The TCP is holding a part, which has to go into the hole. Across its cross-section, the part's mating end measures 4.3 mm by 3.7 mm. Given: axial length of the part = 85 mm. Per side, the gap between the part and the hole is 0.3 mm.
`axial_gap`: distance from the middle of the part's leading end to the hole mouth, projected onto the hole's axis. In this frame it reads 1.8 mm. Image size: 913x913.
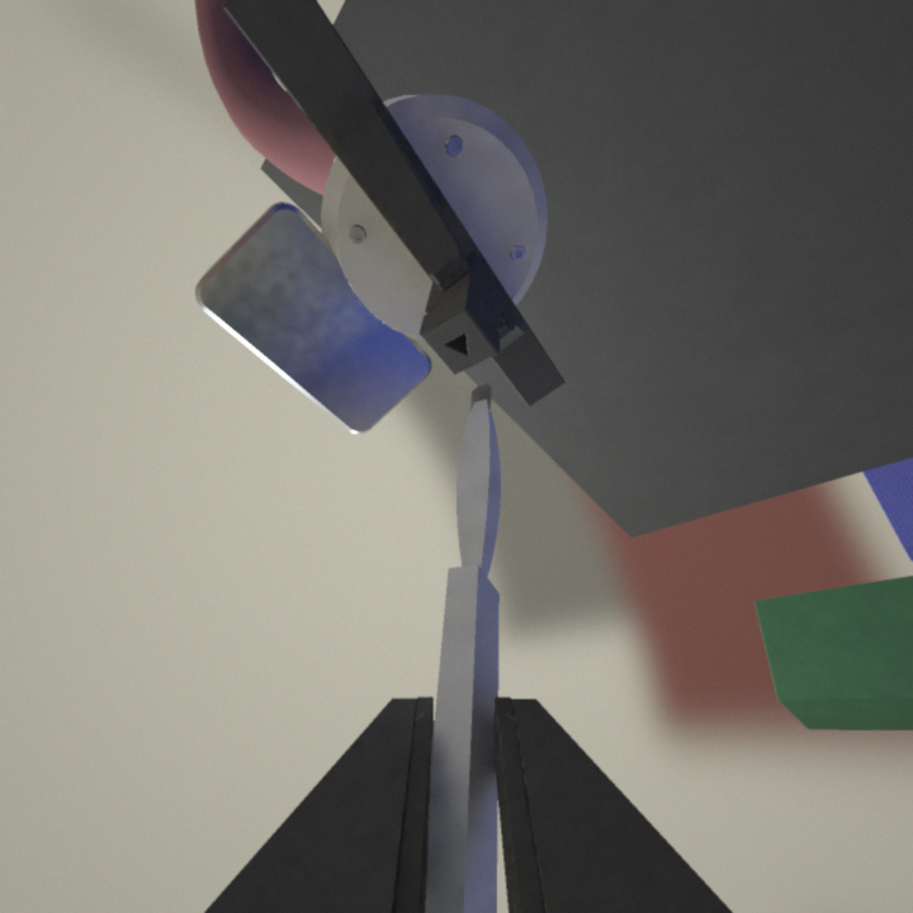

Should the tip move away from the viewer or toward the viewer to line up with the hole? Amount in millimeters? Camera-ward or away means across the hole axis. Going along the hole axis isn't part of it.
Toward, 9 mm
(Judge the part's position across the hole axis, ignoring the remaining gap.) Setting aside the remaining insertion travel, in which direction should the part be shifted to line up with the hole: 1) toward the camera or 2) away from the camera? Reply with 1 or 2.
1
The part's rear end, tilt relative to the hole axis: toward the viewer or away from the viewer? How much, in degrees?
Toward, 1.4°
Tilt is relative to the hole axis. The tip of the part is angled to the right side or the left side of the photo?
It is angled to the left side.
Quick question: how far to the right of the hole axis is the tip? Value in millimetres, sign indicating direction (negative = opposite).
6
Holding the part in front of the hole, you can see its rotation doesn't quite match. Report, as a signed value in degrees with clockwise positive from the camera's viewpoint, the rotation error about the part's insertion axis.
+13.6 degrees
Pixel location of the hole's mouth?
(459, 344)
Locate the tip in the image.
(483, 387)
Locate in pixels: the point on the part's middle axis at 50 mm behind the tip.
(472, 626)
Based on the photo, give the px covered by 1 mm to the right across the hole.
5.1
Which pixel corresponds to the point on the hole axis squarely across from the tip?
(458, 350)
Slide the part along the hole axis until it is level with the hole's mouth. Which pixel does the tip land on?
(484, 381)
